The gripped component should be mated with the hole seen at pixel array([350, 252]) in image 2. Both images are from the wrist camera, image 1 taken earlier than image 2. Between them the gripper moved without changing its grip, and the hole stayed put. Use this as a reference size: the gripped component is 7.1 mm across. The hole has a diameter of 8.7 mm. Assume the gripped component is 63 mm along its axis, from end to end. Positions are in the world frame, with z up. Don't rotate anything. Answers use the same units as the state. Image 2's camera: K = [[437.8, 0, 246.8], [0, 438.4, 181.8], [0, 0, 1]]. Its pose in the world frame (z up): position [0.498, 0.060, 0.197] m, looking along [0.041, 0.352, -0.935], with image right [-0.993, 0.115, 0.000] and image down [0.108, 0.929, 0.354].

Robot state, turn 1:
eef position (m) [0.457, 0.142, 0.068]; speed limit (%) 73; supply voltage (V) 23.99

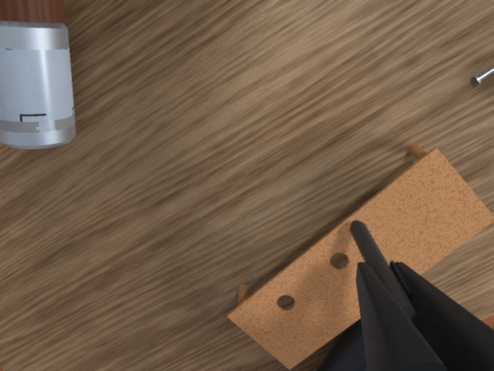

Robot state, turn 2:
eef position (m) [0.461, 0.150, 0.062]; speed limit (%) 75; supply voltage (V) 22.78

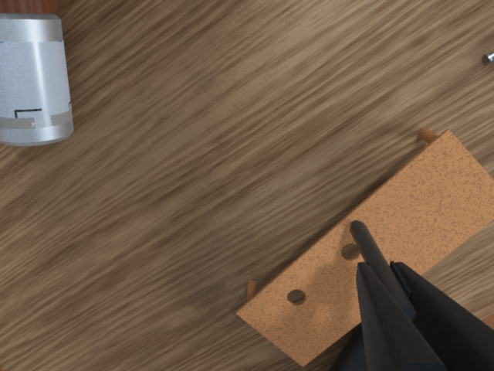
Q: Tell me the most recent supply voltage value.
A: 22.78 V
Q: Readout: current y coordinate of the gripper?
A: 0.150 m
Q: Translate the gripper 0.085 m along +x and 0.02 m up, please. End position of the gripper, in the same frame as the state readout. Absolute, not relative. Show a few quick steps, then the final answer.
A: Now at [0.461, 0.150, 0.062]
Move by [0.085, 0.000, 0.020]
x: 0.461 + 0.085 = 0.546
y: 0.150 + 0.000 = 0.150
z: 0.062 + 0.020 = 0.082
=> [0.546, 0.150, 0.082]
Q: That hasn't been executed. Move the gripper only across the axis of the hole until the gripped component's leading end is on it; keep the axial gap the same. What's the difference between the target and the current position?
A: [0.002, 0.015, 0.000]
